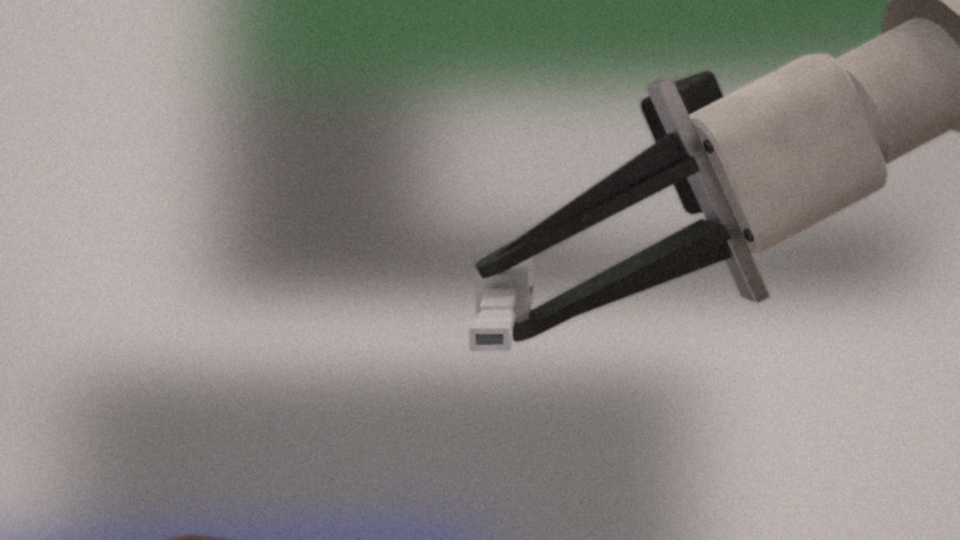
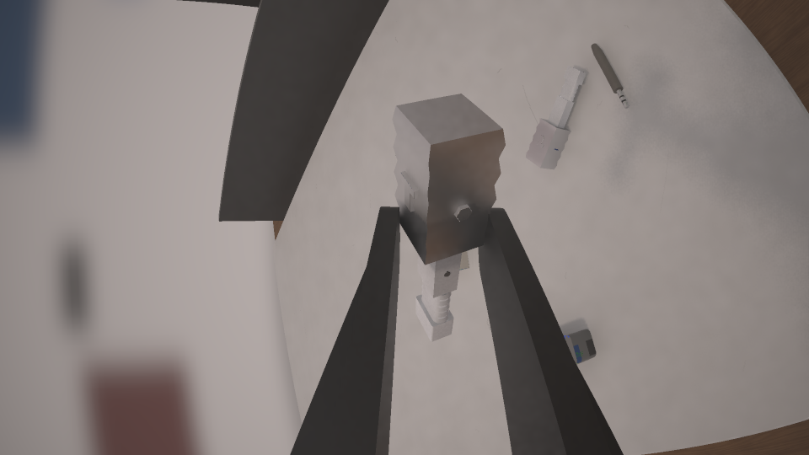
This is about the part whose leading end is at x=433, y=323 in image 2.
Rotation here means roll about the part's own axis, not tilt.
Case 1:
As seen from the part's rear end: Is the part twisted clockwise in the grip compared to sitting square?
no

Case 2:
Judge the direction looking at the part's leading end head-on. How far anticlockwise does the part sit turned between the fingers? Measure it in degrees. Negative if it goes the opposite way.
-24
